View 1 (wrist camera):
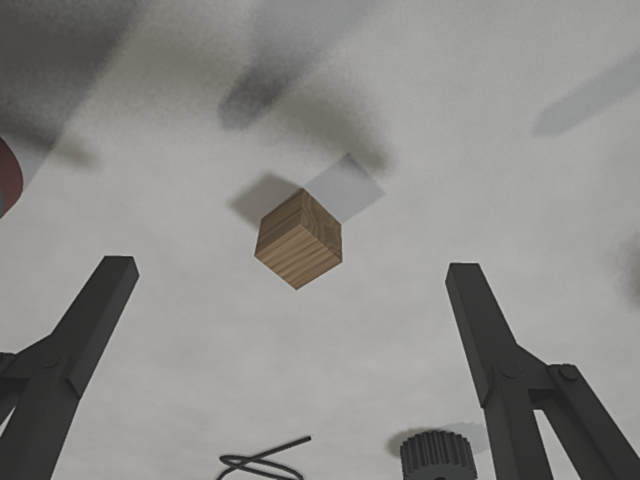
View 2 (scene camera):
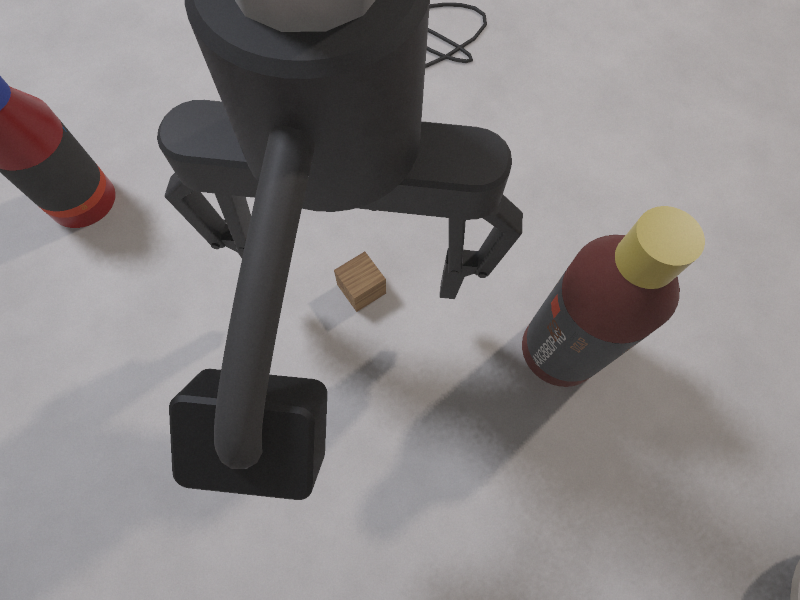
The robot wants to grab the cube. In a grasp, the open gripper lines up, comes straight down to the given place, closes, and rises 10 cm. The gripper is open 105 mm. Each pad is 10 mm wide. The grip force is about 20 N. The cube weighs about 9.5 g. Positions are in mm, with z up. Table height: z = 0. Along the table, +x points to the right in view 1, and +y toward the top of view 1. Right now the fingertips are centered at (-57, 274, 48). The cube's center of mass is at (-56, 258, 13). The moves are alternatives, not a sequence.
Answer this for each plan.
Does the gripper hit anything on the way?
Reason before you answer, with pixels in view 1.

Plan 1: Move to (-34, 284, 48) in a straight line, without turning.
Path of the gripper's tip: (291, 269) to (361, 246)
Height above the table: 48 mm to 48 mm
Nothing is in the way.
Answer: No.

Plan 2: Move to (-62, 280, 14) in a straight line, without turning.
Path of the gripper's tip: (291, 269) to (283, 197)
Height above the table: 48 mm to 14 mm
Nothing is in the way.
Answer: No.
